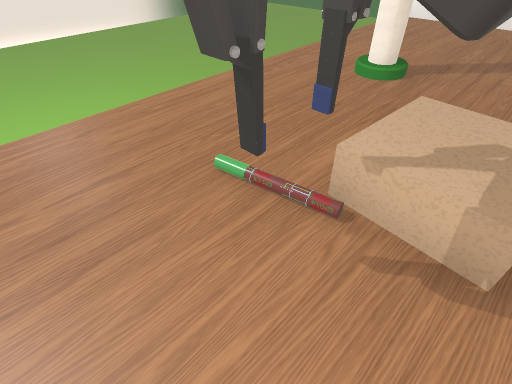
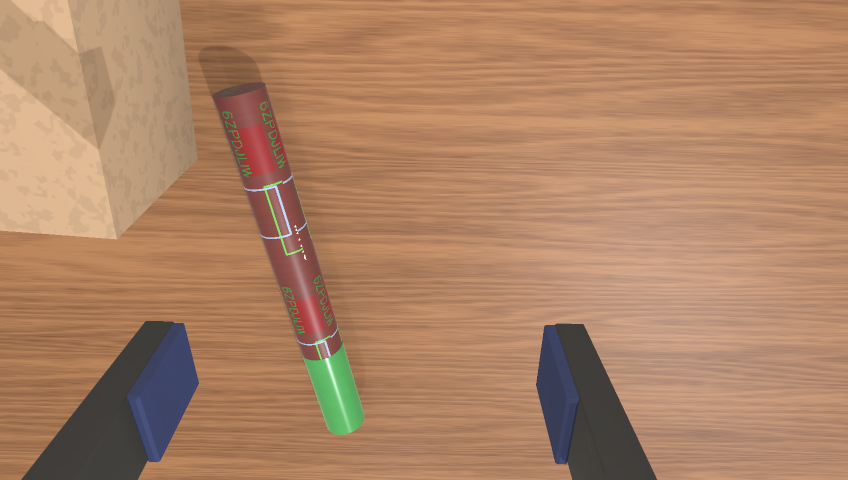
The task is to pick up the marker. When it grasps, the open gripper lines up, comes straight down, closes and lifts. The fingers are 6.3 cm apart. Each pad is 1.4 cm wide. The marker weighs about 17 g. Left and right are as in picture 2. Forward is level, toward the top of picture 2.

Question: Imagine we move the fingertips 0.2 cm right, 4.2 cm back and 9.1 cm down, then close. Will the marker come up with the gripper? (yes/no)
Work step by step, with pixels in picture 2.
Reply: Open fingertips: (313, 276) and (487, 277)
Their height above the table: 0.7 cm
Way in: a finger hits the marker at (300, 306).
Answer: no

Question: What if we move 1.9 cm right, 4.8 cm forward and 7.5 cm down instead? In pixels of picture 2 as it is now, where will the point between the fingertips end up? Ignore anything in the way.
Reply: (456, 19)

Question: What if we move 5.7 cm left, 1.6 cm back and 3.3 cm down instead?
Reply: (153, 314)

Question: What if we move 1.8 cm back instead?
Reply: (371, 426)
